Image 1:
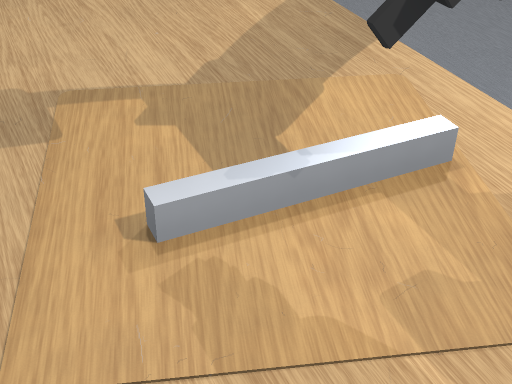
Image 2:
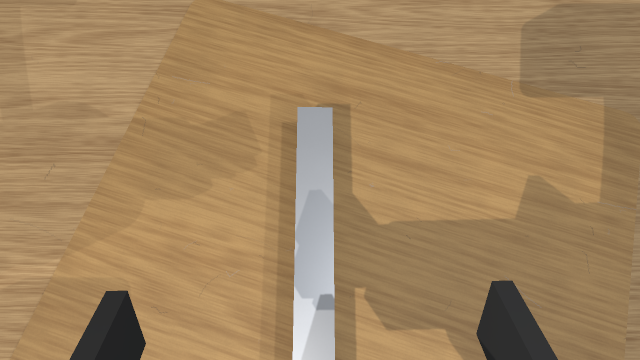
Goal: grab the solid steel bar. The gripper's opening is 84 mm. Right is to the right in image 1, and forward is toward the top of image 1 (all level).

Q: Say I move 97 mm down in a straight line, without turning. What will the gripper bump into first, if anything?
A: Nothing
